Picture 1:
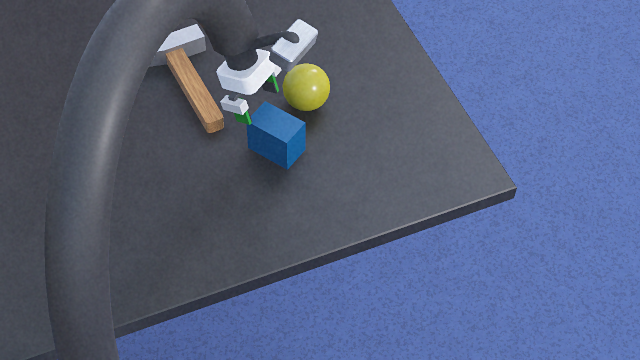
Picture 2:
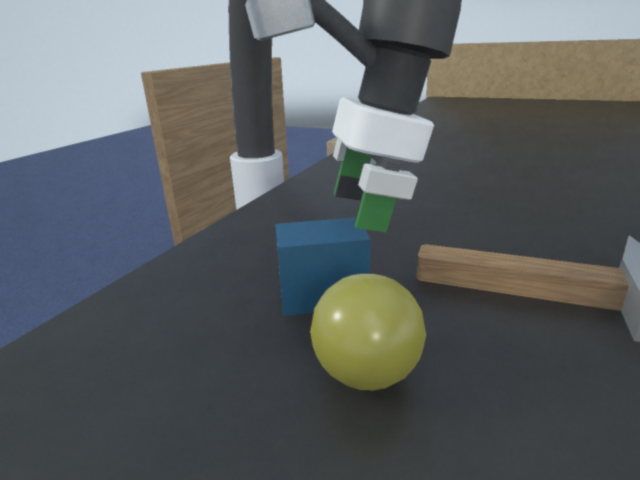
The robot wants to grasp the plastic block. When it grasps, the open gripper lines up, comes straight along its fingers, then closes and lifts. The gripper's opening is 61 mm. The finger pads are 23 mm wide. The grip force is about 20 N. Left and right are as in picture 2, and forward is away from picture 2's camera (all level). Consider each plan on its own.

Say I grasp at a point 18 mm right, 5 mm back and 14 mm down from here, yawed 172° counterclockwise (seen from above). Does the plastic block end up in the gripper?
No

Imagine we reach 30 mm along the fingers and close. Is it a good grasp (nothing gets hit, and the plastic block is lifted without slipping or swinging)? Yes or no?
Yes

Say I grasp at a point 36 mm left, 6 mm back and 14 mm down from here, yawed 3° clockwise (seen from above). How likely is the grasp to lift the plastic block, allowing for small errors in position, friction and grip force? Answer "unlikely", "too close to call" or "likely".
too close to call

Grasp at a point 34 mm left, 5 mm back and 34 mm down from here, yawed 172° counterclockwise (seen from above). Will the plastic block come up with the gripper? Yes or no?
Yes

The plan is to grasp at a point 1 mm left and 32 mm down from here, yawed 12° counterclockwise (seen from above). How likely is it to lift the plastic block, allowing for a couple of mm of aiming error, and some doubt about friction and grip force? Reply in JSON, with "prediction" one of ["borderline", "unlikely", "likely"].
{"prediction": "likely"}

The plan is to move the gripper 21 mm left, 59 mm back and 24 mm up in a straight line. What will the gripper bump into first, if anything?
Nothing
